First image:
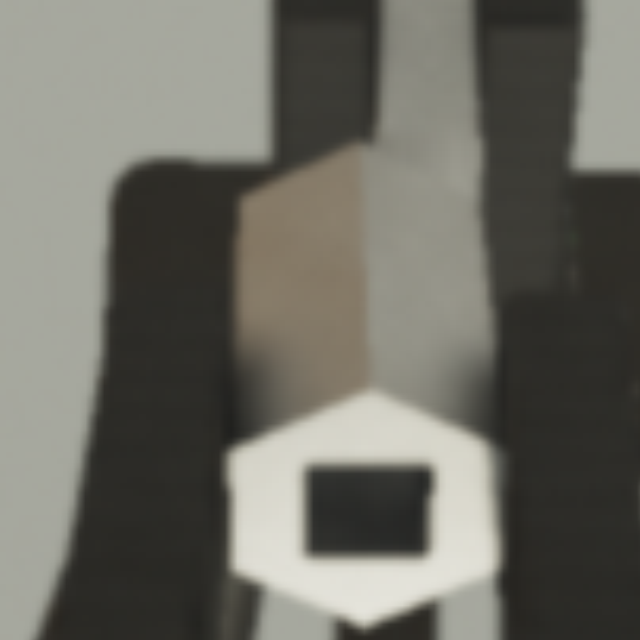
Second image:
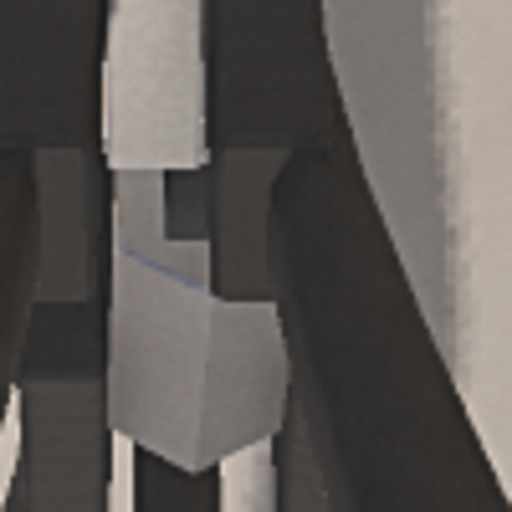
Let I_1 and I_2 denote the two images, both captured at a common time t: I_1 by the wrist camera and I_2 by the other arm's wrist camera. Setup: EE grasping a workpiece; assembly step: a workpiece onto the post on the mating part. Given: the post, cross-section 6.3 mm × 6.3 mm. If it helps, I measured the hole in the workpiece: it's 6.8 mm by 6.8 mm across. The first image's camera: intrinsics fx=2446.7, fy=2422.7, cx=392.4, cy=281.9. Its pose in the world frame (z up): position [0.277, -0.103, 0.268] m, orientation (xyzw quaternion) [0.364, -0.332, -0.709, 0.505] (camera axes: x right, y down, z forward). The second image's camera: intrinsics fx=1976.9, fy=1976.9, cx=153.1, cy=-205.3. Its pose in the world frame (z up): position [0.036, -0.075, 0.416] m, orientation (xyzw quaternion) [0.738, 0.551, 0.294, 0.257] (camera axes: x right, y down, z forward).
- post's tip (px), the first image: (426, 179)
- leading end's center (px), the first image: (357, 251)
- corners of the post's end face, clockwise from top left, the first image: (375, 133), (482, 136), (477, 223), (373, 220)
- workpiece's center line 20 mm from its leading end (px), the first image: (366, 474)
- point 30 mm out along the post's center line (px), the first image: (429, 503)
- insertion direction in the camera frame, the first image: [0.01, -0.58, 0.81]
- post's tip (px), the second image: (153, 131)
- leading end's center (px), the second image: (210, 202)
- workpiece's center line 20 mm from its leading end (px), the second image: (194, 362)
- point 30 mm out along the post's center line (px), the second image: (153, 377)
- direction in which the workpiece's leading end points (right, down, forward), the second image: [0.04, -0.75, -0.66]
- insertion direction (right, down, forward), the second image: [0.00, -0.75, -0.66]
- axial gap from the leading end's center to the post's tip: 8 mm
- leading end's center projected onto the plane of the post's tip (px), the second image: (212, 133)
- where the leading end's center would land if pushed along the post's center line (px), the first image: (360, 179)

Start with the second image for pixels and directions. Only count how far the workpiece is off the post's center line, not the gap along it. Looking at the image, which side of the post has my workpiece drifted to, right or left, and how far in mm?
Right, 4 mm

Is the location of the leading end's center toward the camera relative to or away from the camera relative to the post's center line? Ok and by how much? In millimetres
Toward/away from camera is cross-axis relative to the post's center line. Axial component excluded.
0 mm

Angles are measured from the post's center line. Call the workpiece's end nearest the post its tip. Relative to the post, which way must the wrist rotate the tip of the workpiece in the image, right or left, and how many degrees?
Left, 2 degrees

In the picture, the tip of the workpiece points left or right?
right

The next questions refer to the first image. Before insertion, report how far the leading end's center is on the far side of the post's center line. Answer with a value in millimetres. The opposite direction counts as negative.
0
